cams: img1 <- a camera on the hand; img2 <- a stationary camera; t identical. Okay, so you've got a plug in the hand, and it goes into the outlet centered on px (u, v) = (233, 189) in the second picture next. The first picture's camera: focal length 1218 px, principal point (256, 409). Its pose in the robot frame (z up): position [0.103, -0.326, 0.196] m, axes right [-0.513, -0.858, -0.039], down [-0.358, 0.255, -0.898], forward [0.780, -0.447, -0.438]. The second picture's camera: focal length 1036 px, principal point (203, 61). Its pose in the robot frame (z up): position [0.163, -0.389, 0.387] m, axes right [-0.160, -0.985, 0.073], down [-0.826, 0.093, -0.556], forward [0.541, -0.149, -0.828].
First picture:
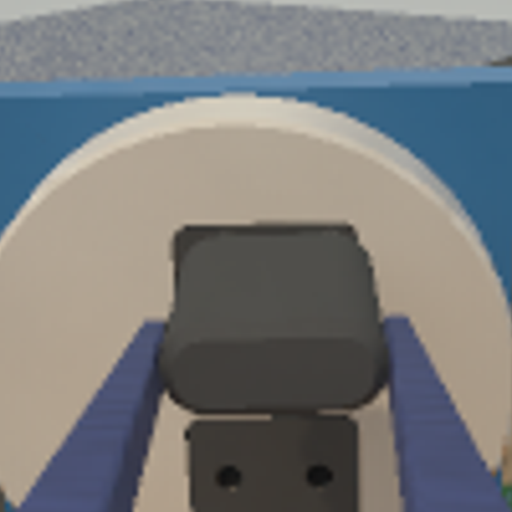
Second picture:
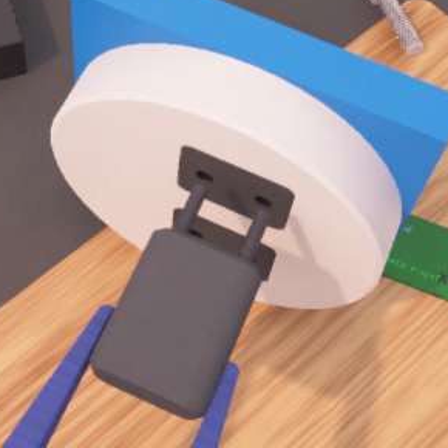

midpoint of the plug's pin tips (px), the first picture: (277, 240)
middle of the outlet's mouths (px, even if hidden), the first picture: (267, 295)
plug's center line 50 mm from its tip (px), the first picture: (274, 346)
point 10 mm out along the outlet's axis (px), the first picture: (265, 313)
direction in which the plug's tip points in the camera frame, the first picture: [0.02, -0.44, 0.90]
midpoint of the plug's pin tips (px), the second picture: (233, 199)
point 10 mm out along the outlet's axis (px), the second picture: (220, 217)
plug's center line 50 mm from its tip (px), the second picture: (159, 359)
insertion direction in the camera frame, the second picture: [0.40, -0.74, 0.53]
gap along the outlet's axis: 10 mm
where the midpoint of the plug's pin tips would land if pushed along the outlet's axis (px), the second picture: (247, 170)
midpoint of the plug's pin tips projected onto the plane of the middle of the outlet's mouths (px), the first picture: (278, 223)
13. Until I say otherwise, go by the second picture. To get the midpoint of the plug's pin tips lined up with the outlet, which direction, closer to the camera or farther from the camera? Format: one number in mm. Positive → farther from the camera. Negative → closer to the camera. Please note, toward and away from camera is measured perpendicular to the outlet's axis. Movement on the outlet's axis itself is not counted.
15
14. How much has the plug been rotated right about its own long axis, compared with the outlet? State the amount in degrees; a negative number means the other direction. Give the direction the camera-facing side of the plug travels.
0
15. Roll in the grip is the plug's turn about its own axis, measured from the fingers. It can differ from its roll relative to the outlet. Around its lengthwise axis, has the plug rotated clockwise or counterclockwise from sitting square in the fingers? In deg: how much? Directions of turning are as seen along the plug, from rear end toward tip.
0 deg
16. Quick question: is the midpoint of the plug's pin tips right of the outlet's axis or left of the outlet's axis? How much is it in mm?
right, 1 mm
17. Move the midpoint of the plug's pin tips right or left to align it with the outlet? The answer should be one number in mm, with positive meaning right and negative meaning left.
-1
